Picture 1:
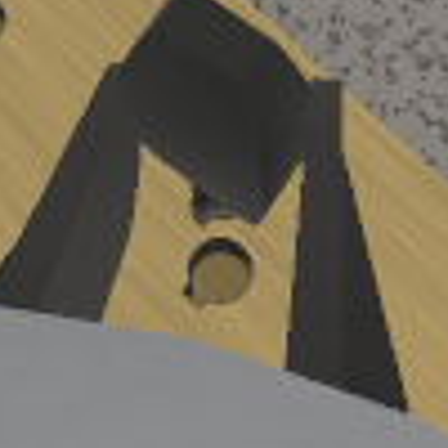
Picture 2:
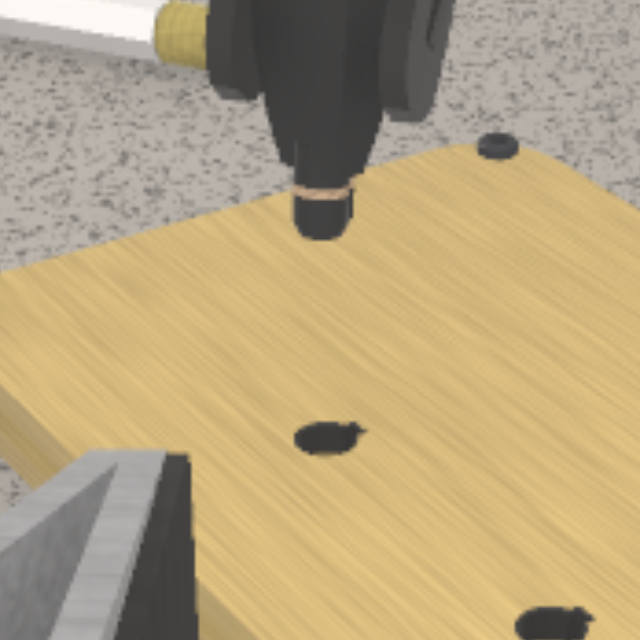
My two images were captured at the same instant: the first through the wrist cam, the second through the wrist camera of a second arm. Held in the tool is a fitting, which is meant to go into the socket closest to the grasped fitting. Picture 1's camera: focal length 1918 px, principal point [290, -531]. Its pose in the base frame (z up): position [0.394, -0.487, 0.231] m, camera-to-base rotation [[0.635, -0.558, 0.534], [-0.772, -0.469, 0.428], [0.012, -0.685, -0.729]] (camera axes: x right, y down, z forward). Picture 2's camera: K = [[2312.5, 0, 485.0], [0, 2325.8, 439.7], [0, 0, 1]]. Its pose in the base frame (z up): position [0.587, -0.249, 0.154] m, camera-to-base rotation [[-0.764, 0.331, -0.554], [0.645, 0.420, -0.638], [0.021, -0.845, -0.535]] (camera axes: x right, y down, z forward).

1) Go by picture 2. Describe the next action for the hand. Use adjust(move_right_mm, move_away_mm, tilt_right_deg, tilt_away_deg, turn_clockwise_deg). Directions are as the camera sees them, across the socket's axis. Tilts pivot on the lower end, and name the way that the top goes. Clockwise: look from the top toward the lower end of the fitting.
adjust(0.2, -1.7, -2, -10, 10)
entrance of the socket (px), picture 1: [220, 270]
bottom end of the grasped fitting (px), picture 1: [221, 192]
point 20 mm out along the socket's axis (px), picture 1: [217, 197]
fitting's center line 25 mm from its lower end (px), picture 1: [218, 131]
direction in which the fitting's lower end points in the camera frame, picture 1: [-0.02, 0.54, 0.84]
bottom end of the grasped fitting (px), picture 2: [320, 234]
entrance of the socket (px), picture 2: [326, 438]
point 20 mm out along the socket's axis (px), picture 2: [323, 284]
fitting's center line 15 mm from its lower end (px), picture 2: [323, 99]
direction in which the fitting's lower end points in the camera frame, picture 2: [-0.05, 0.93, 0.37]
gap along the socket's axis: 25.3 mm
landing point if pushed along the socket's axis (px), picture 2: [324, 430]
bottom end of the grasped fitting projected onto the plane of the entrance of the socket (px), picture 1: [225, 284]

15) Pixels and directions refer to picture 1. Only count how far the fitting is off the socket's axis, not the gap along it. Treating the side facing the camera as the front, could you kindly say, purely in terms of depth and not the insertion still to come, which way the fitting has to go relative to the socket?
Toward the back
